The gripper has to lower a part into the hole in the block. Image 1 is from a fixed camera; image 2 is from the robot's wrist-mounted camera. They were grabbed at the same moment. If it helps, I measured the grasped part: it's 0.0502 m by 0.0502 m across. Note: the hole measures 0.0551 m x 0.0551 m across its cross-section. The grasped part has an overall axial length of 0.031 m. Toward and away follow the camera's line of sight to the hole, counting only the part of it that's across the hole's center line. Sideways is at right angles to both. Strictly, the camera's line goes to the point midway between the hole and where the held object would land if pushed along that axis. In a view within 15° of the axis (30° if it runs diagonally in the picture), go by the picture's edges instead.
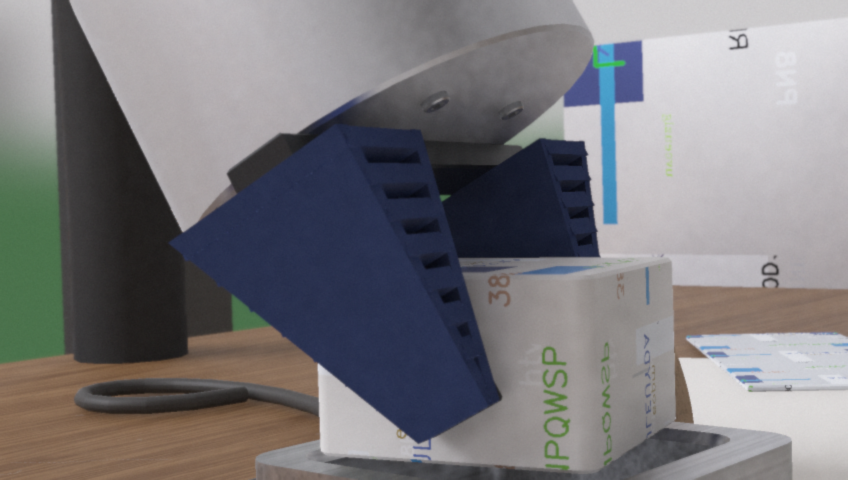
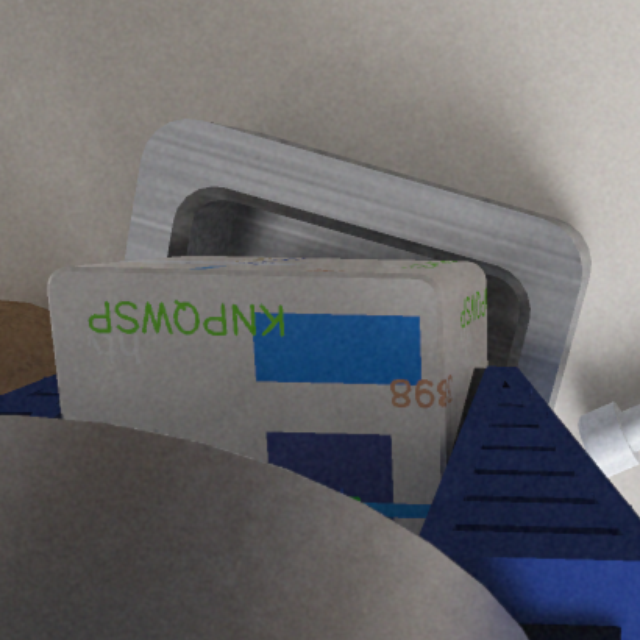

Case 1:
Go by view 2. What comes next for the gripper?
Twist the part 15 degrees clockwise, as seen from its tail end. Shift the part 2.7 mm toward the top of the picture. Then push it straight in.
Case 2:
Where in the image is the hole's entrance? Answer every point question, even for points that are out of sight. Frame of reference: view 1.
(519, 446)
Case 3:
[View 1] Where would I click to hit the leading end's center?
(505, 437)
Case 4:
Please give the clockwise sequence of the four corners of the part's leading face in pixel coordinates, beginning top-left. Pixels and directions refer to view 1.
(319, 455), (440, 408), (675, 420), (592, 474)
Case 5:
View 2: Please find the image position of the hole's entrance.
(324, 400)
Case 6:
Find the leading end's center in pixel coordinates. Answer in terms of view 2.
(336, 412)
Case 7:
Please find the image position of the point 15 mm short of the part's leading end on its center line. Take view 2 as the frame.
(301, 434)
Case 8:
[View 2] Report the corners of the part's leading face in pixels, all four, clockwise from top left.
(176, 259), (482, 265), (487, 556), (201, 549)
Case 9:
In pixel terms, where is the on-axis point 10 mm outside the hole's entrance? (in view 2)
(301, 413)
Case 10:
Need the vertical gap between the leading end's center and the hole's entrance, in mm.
2.2 mm
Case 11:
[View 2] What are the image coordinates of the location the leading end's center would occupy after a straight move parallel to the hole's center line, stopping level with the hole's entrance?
(341, 409)
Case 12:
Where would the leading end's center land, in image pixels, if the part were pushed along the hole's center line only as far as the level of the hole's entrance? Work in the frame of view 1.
(506, 448)
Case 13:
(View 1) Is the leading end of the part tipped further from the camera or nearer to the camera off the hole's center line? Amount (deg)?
0 degrees
